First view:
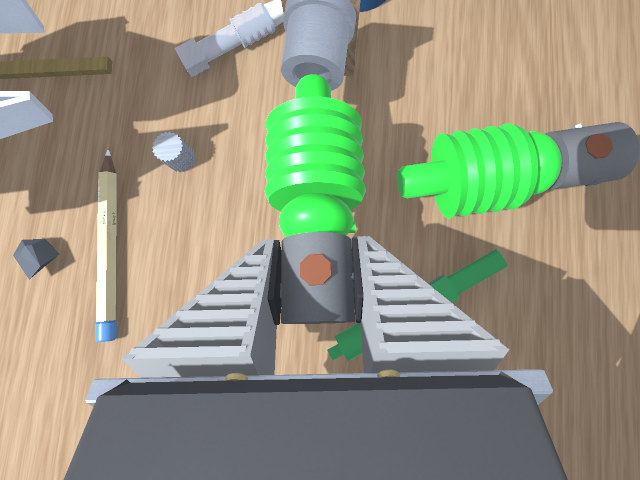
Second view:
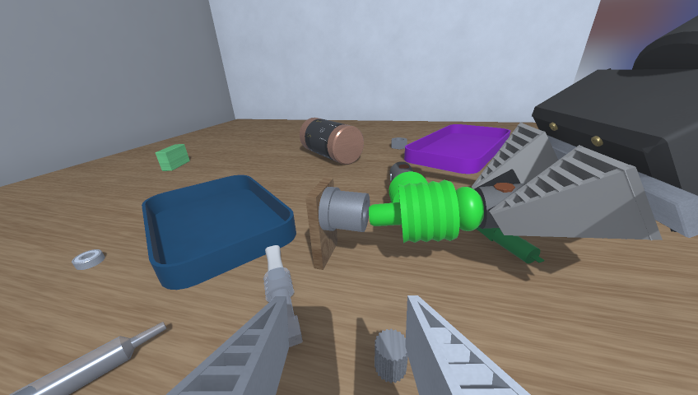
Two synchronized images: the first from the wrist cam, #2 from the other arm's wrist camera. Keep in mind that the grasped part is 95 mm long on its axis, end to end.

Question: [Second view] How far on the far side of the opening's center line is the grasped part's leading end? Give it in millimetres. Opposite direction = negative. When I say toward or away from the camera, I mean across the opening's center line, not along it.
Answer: 1.5

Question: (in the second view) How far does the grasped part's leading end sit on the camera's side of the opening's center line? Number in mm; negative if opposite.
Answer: -1.5

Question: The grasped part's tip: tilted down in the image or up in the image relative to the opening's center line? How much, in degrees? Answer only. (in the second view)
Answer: Down, 11 degrees

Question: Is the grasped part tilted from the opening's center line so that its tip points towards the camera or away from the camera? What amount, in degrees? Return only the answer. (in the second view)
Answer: Towards, 4 degrees

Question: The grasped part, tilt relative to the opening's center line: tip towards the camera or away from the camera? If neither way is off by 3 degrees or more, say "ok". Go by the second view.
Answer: Towards
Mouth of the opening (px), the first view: (312,75)
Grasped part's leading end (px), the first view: (313,84)
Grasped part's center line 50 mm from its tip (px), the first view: (315,198)
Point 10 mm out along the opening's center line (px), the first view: (309,98)
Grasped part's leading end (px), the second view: (370,215)
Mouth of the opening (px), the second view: (365,212)
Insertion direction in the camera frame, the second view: [-0.96, -0.10, 0.27]
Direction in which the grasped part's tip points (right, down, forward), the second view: [-0.98, 0.08, 0.19]
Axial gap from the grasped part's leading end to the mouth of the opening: 2.7 mm
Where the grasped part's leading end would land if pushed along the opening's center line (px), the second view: (365,215)
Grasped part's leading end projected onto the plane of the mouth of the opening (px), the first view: (313,78)

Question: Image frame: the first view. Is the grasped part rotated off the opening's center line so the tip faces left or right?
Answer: Left

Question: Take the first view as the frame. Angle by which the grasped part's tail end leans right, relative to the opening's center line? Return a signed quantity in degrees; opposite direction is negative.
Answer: 8
